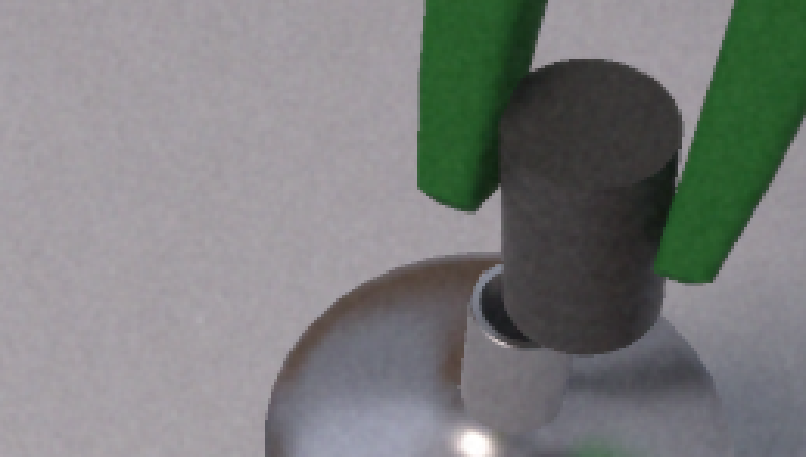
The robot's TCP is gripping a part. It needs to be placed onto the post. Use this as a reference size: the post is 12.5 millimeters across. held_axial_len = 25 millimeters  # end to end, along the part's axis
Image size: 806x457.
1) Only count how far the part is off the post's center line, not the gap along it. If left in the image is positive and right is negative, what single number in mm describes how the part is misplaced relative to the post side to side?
-6 mm

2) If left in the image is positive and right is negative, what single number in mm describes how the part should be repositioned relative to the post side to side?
+6 mm

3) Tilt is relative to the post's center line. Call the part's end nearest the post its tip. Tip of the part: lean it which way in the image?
Left

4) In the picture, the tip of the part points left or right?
right

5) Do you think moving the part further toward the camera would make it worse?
Yes
